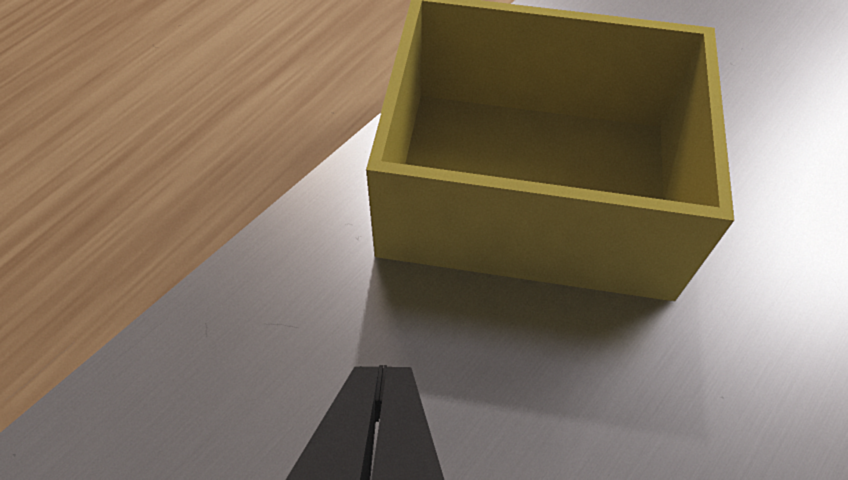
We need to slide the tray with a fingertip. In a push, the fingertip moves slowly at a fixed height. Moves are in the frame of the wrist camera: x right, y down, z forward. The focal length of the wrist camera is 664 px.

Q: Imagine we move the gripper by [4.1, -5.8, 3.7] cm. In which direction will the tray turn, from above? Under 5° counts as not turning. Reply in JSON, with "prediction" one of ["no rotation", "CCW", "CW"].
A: {"prediction": "no rotation"}

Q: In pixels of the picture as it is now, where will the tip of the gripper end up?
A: [511, 181]

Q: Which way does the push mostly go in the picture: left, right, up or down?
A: up
